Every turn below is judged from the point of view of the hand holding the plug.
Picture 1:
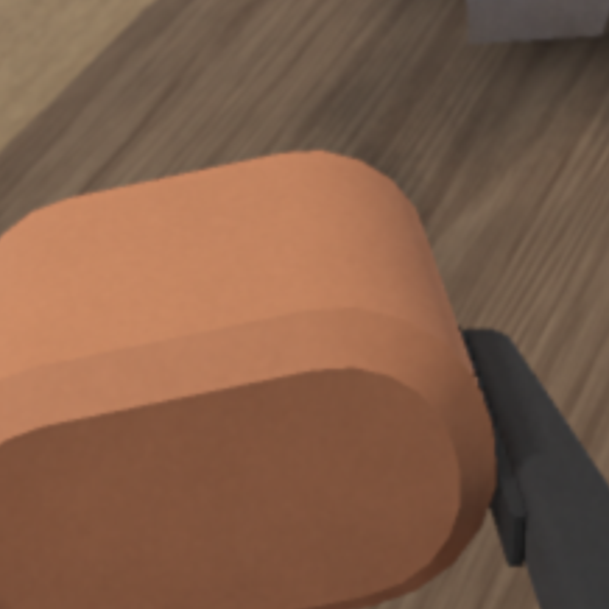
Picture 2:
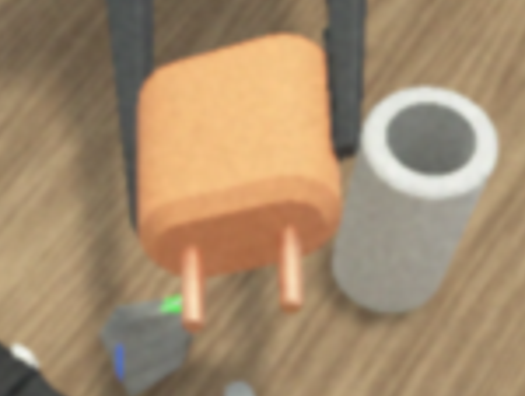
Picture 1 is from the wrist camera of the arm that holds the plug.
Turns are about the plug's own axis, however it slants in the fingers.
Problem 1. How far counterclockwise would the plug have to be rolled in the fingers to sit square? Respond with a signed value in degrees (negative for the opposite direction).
-12.0
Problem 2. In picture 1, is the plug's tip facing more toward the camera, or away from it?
Away
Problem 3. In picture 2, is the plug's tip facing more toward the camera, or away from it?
Toward
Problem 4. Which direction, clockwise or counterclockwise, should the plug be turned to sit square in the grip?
Clockwise
